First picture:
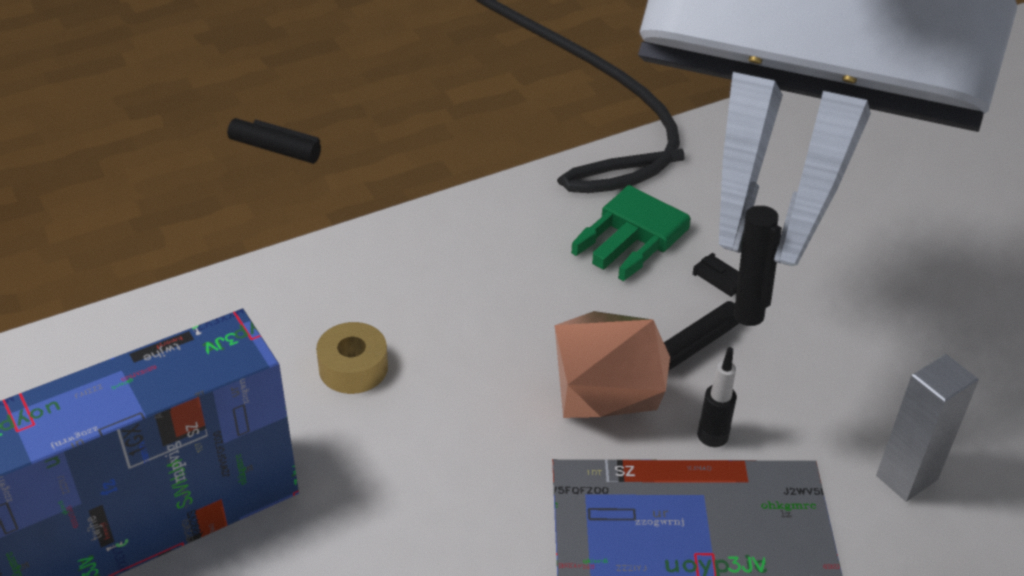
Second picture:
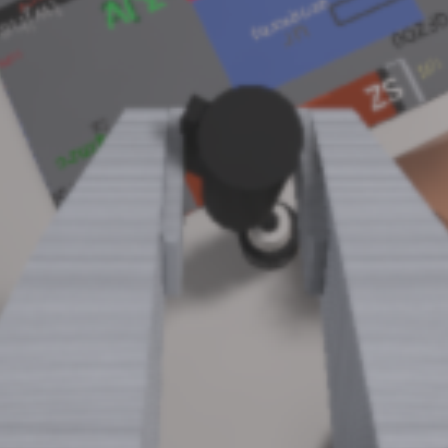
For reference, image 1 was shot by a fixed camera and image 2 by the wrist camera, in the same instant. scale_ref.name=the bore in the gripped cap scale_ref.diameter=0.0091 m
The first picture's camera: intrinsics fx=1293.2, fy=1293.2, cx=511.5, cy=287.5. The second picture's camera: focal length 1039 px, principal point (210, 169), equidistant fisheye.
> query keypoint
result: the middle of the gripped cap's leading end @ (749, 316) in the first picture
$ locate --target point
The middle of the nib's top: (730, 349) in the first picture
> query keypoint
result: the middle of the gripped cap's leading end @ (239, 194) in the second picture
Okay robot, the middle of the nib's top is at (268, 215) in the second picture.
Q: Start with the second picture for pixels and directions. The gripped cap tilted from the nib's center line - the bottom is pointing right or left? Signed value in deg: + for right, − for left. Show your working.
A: Bottom at (239, 194)
50 mm back along its center line: (251, 137)
If it were straight, that would be at (224, 136)
The difference has a component of 26.6 px right
At about 8.95 px/mm, that's 26.6 / 8.95 = 3.0 mm
Its top leans asin(3.0 / 50) = 3° that way, so its bottom points left
So: -3

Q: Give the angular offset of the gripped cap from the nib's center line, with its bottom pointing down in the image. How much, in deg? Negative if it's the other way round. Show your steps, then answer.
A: Bottom at (239, 194)
50 mm back along its center line: (251, 137)
If it were straight, that would be at (224, 136)
The difference has a component of 1.0 px down in the image
At about 8.8 px/mm, that's 1.0 / 8.8 = 0.1 mm
Its top leans asin(0.1 / 50) = 0° that way
So: 0

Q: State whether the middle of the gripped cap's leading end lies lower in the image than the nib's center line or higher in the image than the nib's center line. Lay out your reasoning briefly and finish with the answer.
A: Bottom at (239, 194), nib at (268, 215)
Gap along the axis ≈ 21.9 mm
Pushed straight on, it lands at (242, 210)
Its miss has a component of 5.0 px up in the image
Scale that way ≈ 5.52 px/mm
Offset = 5.0 / 5.52 = 0.9 mm
So: higher
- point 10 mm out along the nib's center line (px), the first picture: (733, 332)
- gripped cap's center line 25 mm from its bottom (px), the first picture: (755, 268)
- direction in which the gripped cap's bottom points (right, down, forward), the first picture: [0.03, 0.74, 0.68]
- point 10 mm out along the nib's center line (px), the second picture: (268, 209)
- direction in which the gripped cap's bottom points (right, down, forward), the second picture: [0.00, 0.15, 0.99]
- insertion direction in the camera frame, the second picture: [0.06, 0.16, 0.99]
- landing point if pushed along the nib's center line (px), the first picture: (740, 354)
